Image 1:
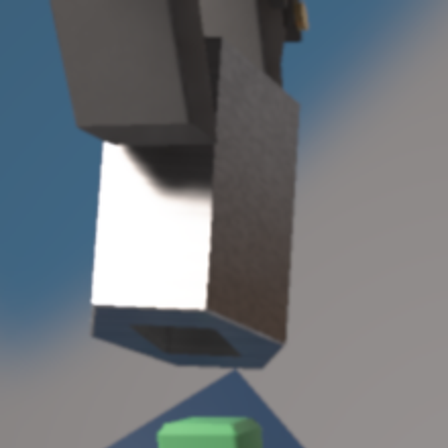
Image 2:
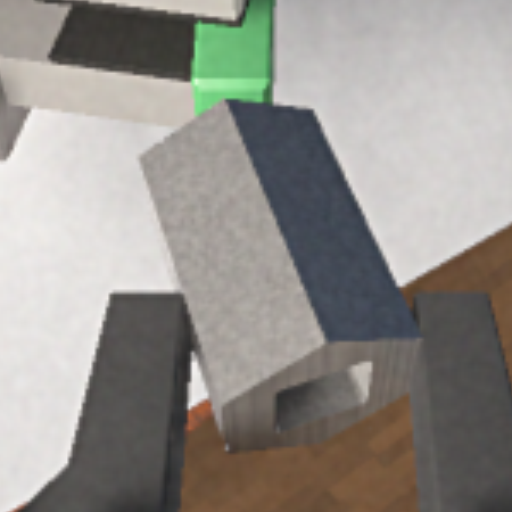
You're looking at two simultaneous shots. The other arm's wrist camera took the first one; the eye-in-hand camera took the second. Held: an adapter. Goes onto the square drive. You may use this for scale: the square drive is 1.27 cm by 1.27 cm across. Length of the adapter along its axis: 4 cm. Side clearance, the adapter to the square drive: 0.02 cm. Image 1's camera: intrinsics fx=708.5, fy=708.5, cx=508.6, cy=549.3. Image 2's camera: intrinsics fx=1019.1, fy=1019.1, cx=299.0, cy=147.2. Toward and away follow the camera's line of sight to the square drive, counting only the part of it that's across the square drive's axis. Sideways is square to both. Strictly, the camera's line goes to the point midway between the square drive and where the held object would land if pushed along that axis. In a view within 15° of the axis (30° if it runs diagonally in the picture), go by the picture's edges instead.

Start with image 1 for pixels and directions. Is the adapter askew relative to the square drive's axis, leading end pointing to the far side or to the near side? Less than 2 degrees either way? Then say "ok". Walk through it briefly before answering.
If it were straight, the adapter would be seen about 90° from end-on
It's seen about 108° from end-on
Its rear end leans 108 - 90 = 18° to the far side, so its leading end points to the near side
Final answer: Near side
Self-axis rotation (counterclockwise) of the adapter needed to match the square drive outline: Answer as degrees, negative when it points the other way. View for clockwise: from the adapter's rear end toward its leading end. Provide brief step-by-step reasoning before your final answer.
Across its leading end, its midline runs from (95, 337) to (280, 345)
Matched to the square drive, that would run from (95, 337) to (280, 345)
So it's rolled about 0°
Final answer: 0
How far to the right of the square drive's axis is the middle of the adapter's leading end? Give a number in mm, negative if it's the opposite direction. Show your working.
Leading end at (188, 341), square drive at (210, 420)
Gap along the axis ≈ 12.4 mm
Pushed straight on, it lands at (197, 420)
Its miss has a component of 13.3 px left
Scale that way ≈ 6.6 px/mm
Offset = 13.3 / 6.6 = 2.0 mm
Final answer: -2.0
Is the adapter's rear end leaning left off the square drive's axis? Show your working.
Leading end at (188, 341)
30 mm back along its center line: (200, 160)
If it were straight, that would be at (164, 129)
The difference has a component of 33.9 px right
At about 7.11 px/mm, that's 33.9 / 7.11 = 4.8 mm
Its rear end leans asin(4.8 / 30) = 9° that way, so its leading end points left
Final answer: No
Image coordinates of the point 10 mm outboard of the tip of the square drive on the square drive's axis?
(203, 357)
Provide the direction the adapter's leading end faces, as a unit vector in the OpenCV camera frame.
[-0.04, 1.00, -0.07]
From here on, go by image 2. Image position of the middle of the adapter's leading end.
(229, 162)
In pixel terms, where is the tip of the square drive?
(232, 111)
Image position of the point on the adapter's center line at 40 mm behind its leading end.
(321, 394)
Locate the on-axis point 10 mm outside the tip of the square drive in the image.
(230, 159)
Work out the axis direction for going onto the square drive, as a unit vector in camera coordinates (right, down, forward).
[0.00, -0.77, 0.64]
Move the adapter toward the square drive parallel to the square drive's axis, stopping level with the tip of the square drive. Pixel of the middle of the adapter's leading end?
(232, 102)
